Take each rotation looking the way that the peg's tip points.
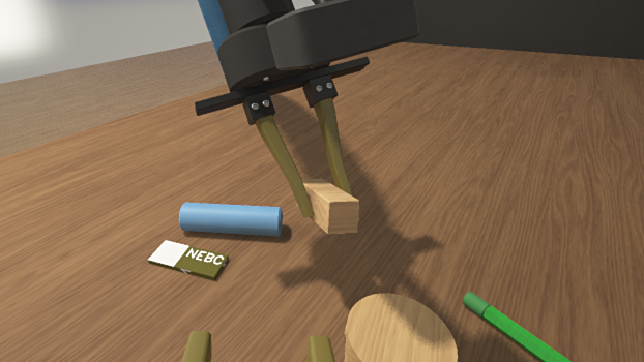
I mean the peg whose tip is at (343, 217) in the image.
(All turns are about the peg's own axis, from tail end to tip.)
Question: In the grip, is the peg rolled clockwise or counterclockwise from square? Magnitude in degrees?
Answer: counterclockwise, 17.1°
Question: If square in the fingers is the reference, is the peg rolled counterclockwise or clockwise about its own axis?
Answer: counterclockwise
